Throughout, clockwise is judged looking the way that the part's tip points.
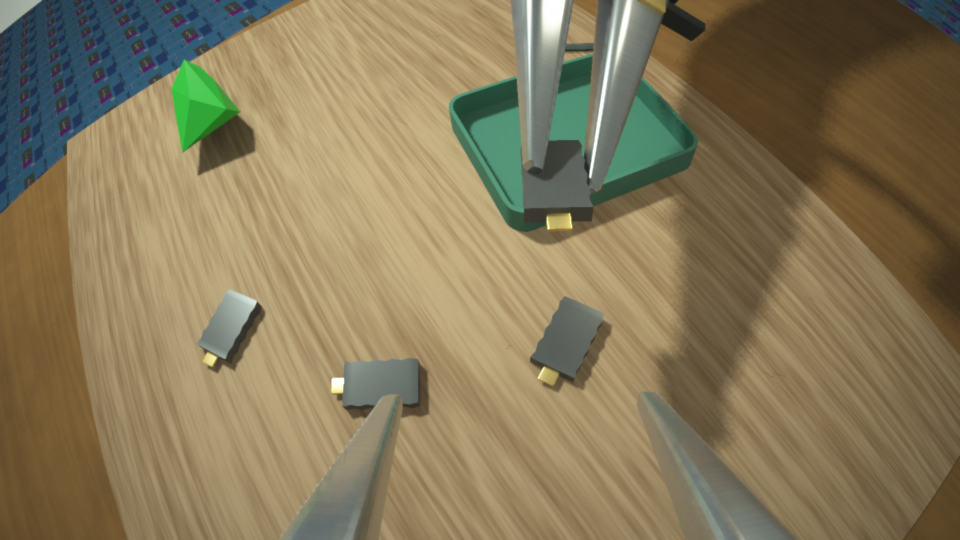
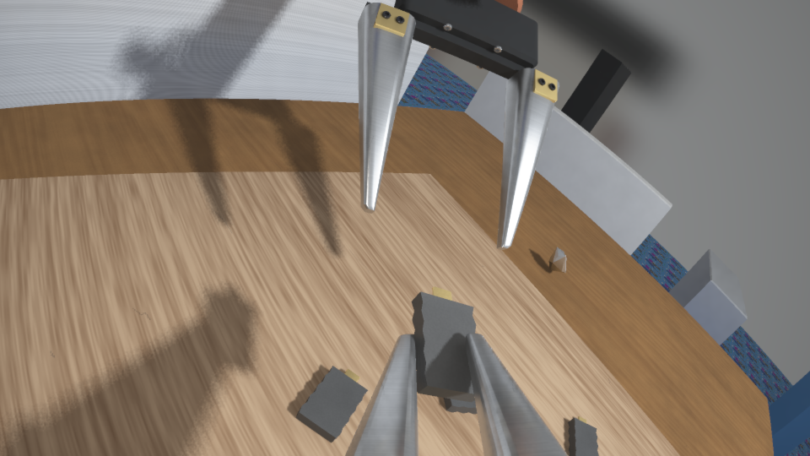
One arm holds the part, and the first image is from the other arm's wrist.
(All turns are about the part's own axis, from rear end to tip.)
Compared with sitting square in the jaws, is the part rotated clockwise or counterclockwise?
Clockwise
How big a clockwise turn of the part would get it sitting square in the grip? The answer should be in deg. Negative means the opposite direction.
-28
